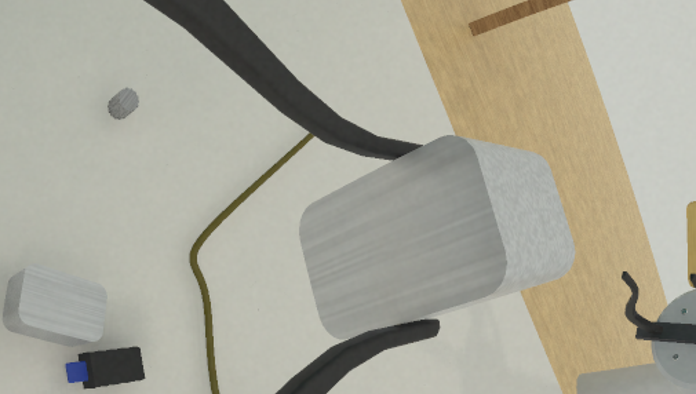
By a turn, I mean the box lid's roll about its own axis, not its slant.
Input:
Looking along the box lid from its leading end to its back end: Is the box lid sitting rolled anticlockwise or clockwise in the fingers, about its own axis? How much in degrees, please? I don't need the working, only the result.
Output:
Clockwise, 16.0 deg
